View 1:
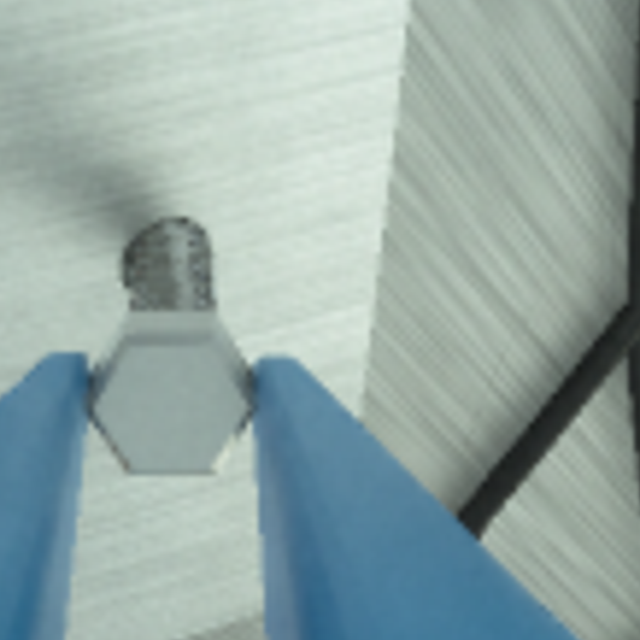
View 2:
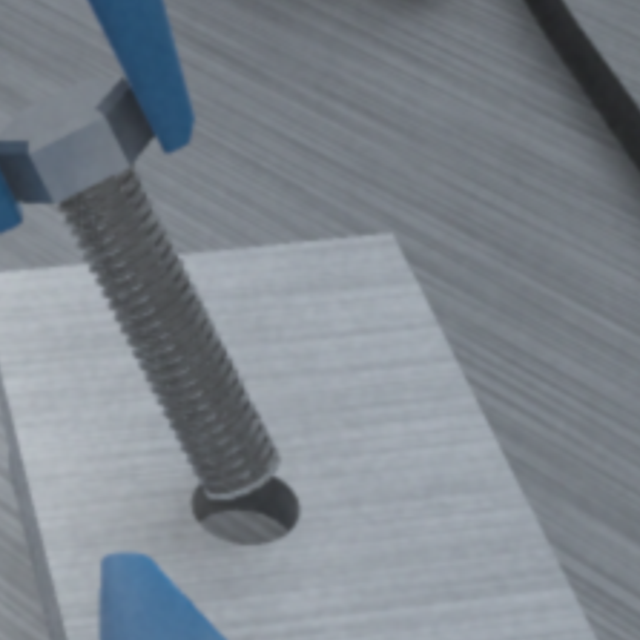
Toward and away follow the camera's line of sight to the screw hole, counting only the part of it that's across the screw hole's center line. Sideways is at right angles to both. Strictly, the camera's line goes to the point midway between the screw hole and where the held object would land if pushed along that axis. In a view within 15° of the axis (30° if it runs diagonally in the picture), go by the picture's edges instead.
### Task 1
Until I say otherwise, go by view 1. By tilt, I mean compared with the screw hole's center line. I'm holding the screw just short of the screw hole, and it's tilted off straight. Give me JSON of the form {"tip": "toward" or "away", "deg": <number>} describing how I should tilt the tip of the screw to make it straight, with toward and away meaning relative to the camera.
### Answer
{"tip": "toward", "deg": 30.9}
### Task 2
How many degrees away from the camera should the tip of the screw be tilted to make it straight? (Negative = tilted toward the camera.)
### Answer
-30.9°
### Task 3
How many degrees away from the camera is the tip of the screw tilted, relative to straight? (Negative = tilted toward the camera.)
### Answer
30.9°
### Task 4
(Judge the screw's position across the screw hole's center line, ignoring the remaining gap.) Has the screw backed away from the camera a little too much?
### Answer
No
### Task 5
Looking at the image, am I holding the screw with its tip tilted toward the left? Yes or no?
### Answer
No
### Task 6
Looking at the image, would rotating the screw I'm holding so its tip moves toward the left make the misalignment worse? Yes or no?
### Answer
No
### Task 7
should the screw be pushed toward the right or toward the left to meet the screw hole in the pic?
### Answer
toward the left
